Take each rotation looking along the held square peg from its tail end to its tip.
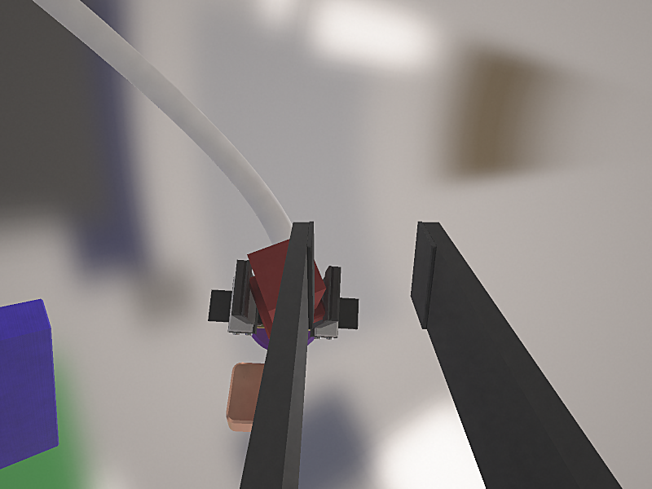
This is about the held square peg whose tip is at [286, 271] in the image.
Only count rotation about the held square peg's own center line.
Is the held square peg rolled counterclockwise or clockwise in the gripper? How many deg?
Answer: 25° clockwise

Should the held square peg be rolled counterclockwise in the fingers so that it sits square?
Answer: Yes
